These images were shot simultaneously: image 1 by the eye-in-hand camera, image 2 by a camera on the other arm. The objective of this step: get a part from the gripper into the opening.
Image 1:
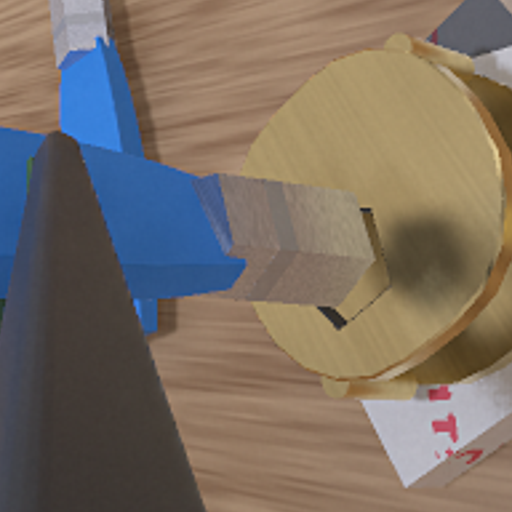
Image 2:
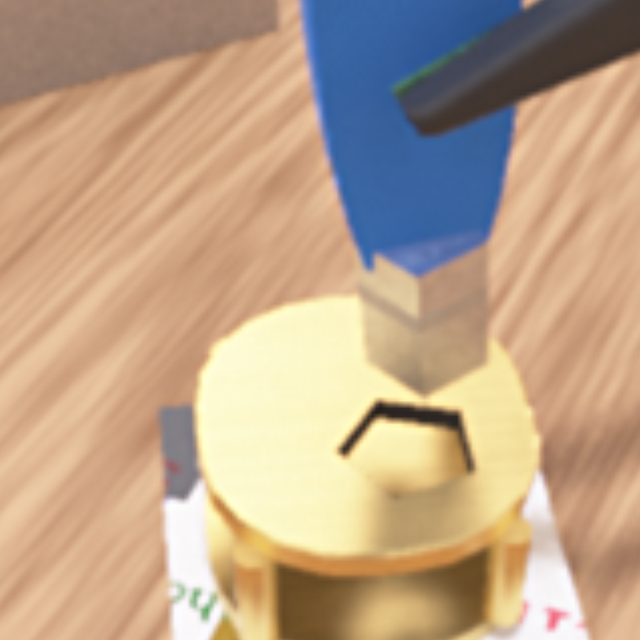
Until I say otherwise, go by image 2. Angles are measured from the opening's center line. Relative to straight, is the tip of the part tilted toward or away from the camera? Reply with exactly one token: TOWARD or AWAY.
AWAY
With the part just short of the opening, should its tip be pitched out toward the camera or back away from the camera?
Out toward the camera
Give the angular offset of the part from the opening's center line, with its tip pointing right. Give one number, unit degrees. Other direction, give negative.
+4
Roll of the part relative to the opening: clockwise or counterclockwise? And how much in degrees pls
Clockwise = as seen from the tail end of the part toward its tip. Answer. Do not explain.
counterclockwise, 6 degrees
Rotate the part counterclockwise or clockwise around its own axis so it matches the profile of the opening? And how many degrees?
clockwise, 6 degrees
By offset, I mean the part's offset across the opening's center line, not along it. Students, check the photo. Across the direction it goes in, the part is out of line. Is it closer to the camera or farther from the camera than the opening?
Farther
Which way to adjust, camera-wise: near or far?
Near.
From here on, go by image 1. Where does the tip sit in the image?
(336, 245)
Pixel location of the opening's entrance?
(339, 262)
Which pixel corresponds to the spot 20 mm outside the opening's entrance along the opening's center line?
(240, 248)
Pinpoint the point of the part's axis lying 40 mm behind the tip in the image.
(70, 215)
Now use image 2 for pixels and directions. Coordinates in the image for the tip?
(427, 351)
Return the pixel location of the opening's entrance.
(408, 445)
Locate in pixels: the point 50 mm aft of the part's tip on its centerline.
(412, 27)
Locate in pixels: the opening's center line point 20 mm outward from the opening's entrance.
(414, 322)
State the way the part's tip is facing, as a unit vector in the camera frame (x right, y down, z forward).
[0.08, 0.56, 0.83]
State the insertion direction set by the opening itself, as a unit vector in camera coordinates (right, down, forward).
[0.01, 0.68, 0.73]
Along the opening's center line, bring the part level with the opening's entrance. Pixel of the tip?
(424, 406)
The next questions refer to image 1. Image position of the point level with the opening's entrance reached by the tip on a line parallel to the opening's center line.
(380, 252)
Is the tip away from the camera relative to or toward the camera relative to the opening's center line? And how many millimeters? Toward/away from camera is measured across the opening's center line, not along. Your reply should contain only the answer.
toward, 7.0 mm
